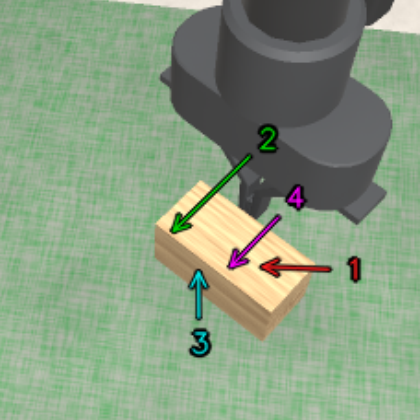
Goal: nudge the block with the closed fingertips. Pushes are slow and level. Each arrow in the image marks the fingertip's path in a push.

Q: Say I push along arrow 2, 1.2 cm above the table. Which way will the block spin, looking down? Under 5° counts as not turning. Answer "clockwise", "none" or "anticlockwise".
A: anticlockwise
